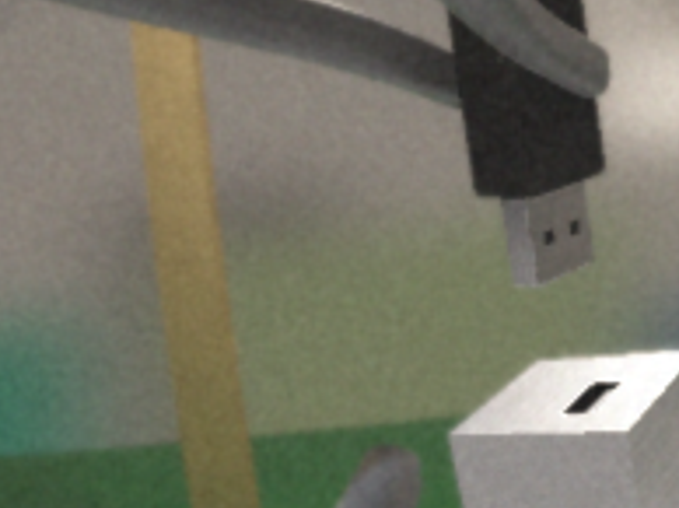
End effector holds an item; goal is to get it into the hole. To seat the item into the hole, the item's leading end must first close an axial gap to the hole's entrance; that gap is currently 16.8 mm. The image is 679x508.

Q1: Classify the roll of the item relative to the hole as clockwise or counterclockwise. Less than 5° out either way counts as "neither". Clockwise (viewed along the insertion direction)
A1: Clockwise
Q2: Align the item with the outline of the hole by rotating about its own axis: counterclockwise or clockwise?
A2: Counterclockwise
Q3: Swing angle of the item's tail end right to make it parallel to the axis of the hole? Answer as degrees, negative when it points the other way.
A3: -1
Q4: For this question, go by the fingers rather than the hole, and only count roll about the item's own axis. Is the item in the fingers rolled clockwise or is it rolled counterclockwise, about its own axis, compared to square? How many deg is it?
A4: 18° clockwise
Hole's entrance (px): [593, 397]
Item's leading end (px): [555, 273]
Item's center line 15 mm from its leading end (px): [538, 162]
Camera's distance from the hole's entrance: 16.8 cm
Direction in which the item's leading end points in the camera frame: [0.14, 0.97, 0.19]
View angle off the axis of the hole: 72°
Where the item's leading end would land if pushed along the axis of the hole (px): [575, 393]
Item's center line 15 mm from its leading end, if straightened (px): [536, 162]
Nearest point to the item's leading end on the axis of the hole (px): [573, 275]
